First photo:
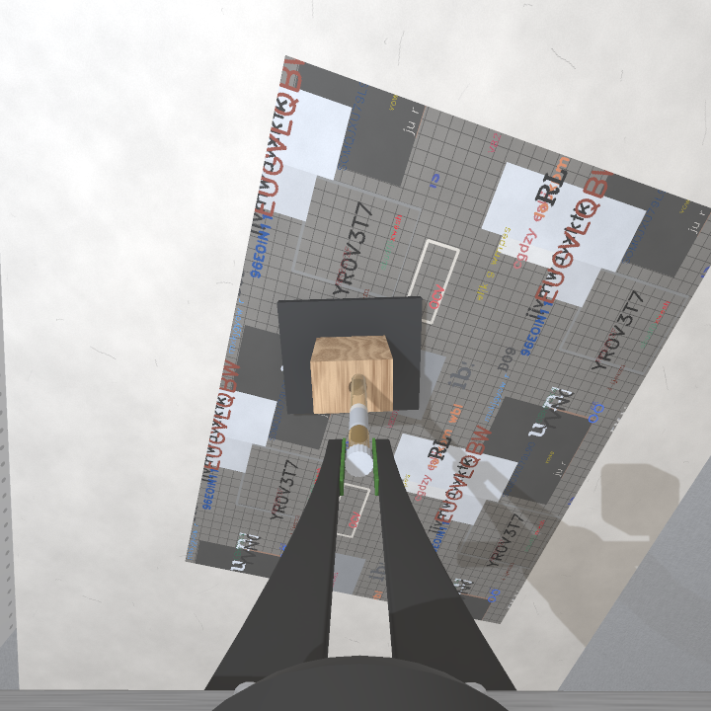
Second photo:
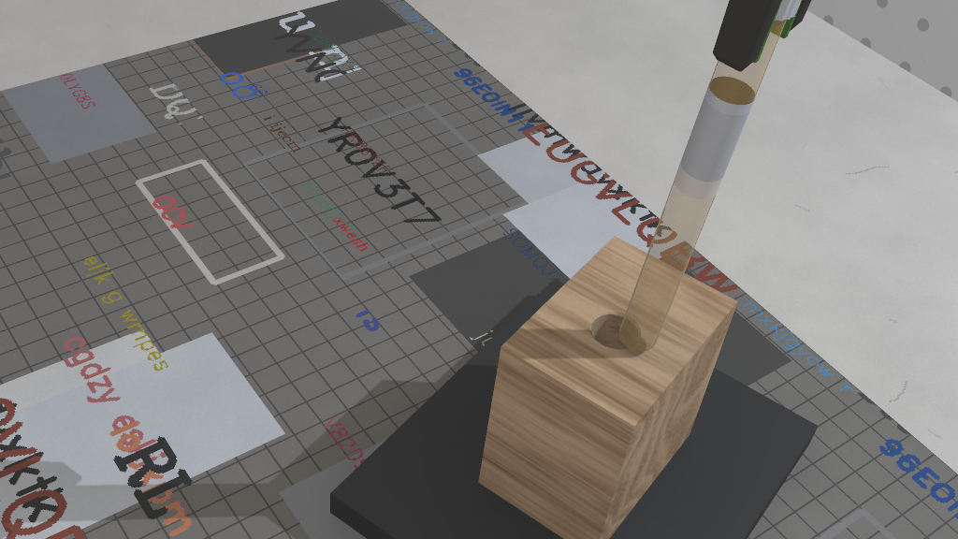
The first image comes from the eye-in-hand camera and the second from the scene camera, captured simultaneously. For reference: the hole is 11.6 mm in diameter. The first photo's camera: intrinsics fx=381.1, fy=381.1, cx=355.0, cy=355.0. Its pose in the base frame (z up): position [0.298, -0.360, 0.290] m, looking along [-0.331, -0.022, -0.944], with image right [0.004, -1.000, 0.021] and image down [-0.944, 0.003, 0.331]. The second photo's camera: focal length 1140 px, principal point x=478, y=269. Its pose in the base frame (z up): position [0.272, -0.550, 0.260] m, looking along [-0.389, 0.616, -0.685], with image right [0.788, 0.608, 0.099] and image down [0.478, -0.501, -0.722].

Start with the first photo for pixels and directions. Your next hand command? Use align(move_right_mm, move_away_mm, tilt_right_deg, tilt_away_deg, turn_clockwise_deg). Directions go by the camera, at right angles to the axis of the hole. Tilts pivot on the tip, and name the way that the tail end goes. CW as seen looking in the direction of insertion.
align(-0.9, 6.1, 1, 3, 0)
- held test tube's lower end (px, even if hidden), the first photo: x=358, y=380
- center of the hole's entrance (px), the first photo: x=357, y=387
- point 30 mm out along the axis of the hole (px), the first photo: x=359, y=408
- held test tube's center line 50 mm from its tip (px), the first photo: x=358, y=412
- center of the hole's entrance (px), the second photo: x=615, y=330
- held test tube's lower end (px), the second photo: x=636, y=338
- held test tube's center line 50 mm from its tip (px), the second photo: x=697, y=179
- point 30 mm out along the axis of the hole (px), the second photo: x=639, y=238
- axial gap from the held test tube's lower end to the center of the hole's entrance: 1.8 mm
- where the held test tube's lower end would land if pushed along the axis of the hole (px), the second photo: x=635, y=343
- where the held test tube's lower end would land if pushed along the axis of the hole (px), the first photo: x=358, y=378
